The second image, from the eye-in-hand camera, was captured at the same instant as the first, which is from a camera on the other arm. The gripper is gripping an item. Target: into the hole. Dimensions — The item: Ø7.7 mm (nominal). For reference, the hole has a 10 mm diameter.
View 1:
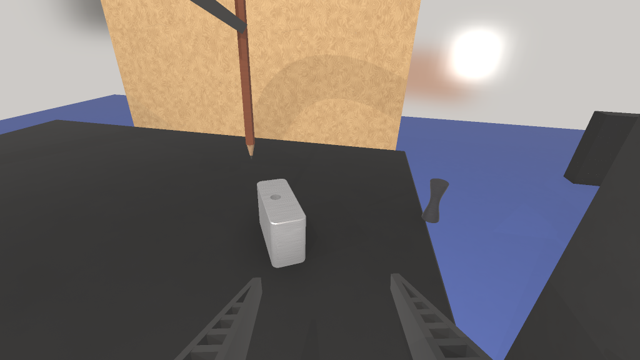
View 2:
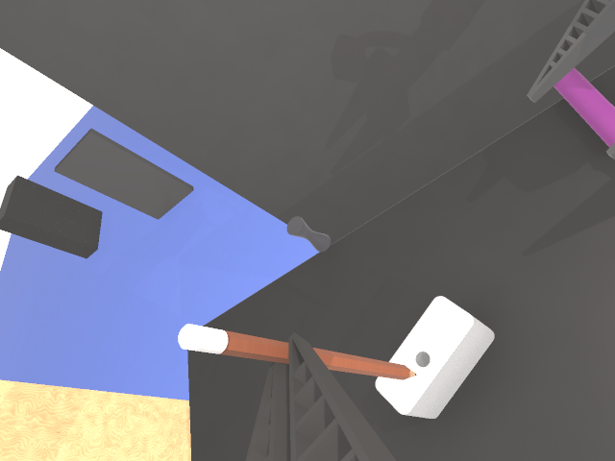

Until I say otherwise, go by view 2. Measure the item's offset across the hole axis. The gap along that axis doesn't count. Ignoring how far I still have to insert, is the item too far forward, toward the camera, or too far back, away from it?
It's too far forward.

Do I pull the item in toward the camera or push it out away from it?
Push it out away from the camera, 16.8 mm.

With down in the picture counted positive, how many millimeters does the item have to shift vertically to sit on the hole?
-9.9 mm

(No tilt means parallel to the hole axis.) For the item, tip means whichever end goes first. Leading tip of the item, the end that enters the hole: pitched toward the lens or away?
Toward the lens

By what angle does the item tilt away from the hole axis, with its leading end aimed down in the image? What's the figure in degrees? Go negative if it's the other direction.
-4

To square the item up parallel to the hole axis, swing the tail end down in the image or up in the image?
Up
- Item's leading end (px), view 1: [251, 159]
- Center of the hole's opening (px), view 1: [275, 197]
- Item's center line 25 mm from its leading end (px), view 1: [249, 130]
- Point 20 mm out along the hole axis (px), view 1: [274, 178]
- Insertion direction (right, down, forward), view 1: [-0.04, 0.89, 0.46]
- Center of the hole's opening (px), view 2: [422, 359]
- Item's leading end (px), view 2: [416, 374]
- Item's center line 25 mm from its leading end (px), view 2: [393, 370]
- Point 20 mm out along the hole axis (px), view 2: [409, 354]
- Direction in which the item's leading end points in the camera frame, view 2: [0.65, 0.32, 0.69]
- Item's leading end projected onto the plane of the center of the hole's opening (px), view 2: [442, 383]
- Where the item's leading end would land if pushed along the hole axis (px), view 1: [254, 198]
